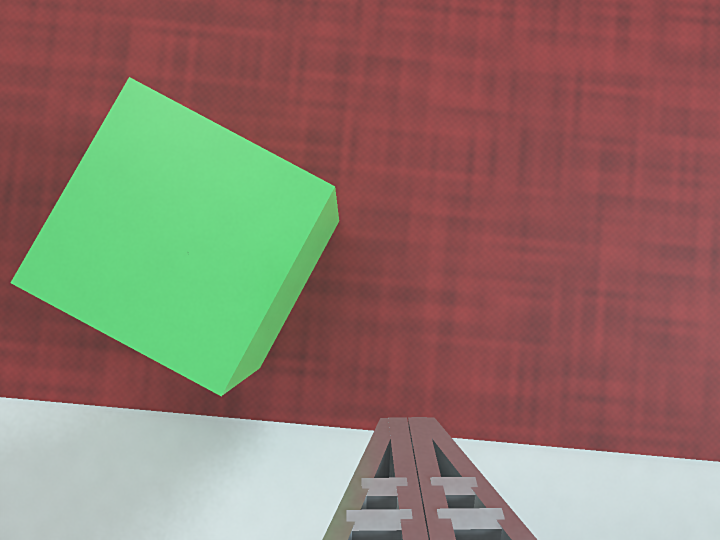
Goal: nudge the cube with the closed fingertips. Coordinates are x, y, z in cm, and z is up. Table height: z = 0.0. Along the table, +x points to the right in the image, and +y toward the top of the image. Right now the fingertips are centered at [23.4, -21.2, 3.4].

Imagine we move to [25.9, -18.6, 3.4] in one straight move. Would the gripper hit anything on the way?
No

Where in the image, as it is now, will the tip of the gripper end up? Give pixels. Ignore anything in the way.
[539, 299]

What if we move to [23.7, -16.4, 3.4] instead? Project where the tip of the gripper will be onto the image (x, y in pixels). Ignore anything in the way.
[416, 181]

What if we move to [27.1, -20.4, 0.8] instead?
[553, 379]

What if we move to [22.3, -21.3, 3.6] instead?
[339, 456]

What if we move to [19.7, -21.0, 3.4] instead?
[196, 435]
